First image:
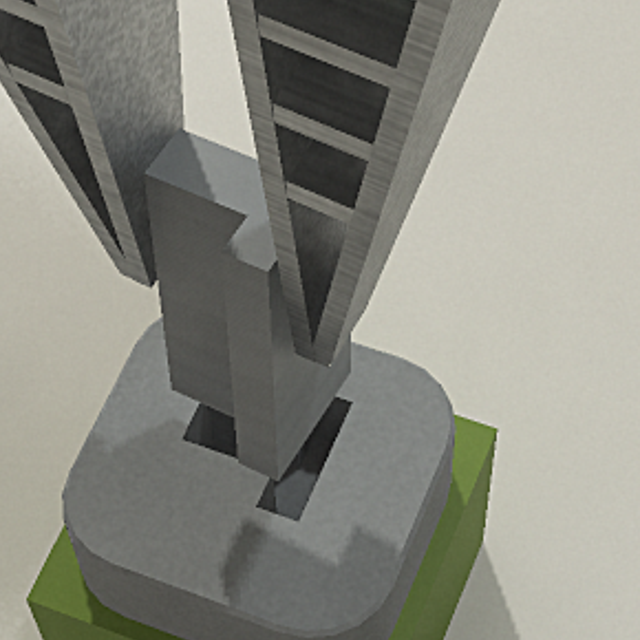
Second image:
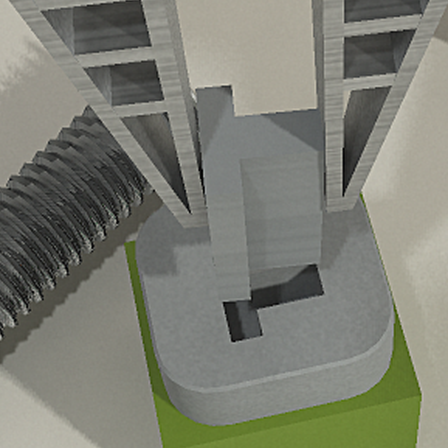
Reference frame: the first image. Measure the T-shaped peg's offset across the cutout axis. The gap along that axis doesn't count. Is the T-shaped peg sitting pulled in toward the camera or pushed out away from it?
Pulled in toward the camera, 0.6 mm.

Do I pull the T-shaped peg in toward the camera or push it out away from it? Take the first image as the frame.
Push it out away from the camera, 0.6 mm.

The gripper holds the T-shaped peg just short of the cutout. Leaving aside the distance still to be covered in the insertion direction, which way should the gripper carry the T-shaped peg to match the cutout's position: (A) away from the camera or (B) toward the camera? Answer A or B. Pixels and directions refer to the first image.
A

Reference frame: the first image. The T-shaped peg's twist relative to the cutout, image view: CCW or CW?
CW

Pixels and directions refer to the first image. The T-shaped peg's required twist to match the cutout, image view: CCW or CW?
CCW

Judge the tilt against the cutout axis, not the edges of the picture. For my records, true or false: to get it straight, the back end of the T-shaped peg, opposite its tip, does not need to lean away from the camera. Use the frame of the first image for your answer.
True

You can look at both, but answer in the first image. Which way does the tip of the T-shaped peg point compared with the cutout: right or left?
Left

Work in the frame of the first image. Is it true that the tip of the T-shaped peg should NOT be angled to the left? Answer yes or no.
yes

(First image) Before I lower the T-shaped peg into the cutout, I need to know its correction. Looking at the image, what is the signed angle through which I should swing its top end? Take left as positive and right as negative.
2°
